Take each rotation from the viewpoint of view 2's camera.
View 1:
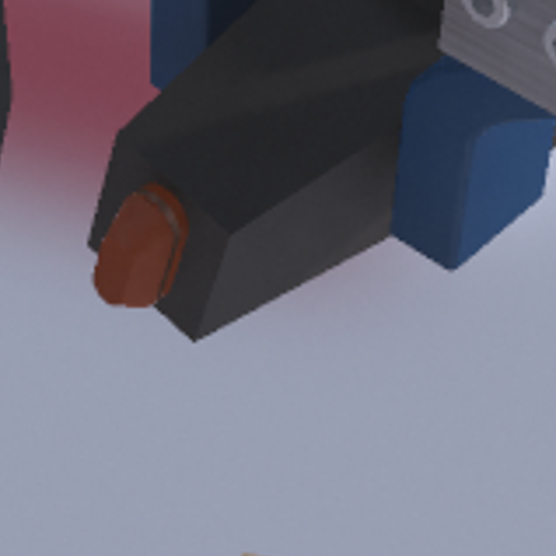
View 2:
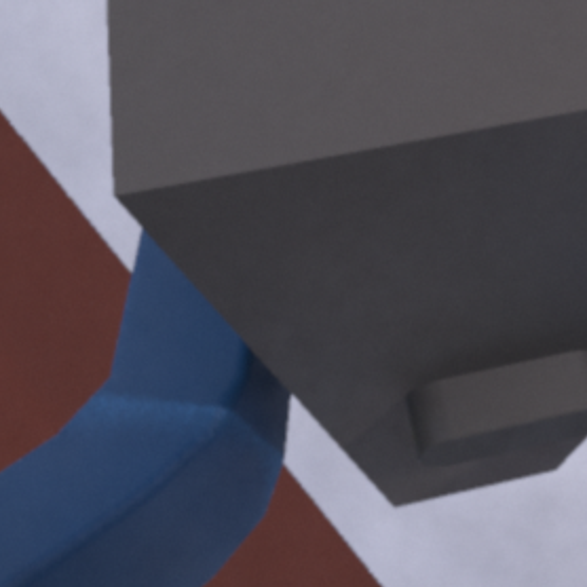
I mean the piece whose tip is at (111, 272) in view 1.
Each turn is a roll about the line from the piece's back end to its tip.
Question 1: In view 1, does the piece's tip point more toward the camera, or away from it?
Toward
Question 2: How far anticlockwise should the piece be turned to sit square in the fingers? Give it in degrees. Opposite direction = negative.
-13
